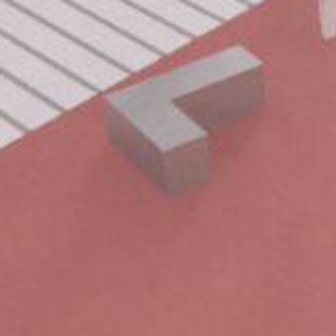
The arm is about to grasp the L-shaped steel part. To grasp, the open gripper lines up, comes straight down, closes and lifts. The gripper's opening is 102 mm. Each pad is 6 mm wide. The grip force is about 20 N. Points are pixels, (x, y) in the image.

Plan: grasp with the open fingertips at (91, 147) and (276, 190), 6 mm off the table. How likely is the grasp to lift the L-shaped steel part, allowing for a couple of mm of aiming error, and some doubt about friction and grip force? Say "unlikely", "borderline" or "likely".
unlikely
